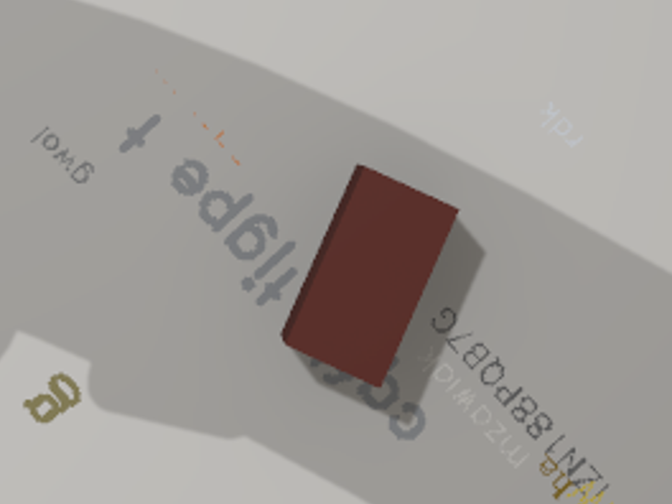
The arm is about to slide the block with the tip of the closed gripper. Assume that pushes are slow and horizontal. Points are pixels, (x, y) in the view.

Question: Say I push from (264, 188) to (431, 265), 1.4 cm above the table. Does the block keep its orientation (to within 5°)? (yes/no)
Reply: no
